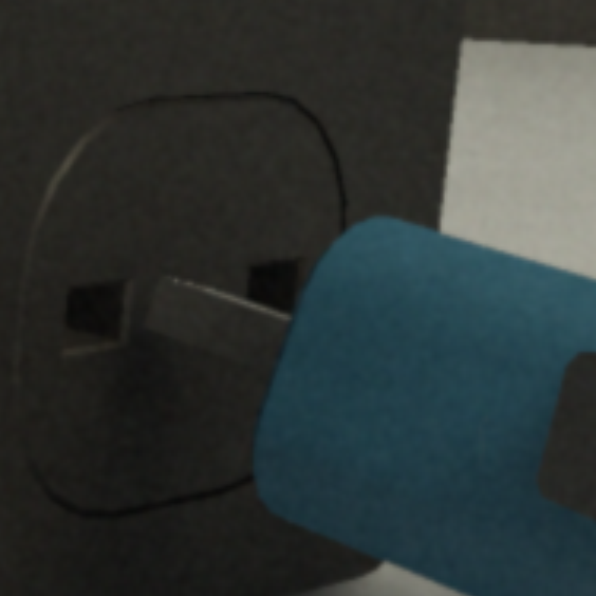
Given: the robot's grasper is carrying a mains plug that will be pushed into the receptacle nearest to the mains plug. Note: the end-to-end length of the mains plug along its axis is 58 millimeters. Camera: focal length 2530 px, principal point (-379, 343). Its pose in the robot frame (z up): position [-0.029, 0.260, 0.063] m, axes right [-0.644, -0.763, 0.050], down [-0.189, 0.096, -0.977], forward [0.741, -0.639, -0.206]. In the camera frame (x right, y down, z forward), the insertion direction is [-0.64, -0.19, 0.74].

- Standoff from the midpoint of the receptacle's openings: 3 mm
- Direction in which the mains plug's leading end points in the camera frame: [-0.59, -0.28, 0.75]
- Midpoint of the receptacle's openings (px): (189, 304)
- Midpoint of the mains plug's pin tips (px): (258, 329)

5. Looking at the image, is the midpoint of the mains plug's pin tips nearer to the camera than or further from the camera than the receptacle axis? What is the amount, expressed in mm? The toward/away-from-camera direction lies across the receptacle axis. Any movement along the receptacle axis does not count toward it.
Further, 5 mm

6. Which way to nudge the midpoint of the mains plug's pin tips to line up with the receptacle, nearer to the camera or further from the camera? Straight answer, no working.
Nearer

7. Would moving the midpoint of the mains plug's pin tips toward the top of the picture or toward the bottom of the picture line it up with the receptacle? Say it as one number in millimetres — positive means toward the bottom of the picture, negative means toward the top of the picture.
-1

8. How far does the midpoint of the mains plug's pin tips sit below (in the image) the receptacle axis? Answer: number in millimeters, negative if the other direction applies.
1
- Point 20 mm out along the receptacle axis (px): (417, 353)

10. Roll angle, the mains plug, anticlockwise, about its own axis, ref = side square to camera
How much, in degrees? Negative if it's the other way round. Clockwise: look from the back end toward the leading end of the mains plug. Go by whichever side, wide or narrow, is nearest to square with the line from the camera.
3
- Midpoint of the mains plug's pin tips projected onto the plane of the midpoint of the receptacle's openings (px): (223, 321)

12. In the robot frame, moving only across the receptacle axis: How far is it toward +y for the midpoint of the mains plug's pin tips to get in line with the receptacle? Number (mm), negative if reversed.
5

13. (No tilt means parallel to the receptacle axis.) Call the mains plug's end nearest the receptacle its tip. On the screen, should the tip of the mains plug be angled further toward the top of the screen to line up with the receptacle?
No

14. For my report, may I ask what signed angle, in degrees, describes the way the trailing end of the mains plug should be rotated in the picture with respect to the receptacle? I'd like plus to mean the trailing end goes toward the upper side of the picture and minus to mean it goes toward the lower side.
+6°

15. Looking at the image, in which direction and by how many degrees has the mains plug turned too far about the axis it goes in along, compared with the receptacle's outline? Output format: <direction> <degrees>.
clockwise 14

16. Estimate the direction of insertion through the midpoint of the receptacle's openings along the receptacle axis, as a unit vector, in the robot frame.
[1.00, 0.00, 0.00]
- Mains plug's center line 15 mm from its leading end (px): (419, 386)

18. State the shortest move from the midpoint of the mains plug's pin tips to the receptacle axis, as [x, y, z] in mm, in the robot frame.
[0.0, 4.6, 1.8]
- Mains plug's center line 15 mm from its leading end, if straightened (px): (429, 367)

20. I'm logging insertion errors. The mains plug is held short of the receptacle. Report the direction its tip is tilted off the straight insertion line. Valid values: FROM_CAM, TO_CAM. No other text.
FROM_CAM
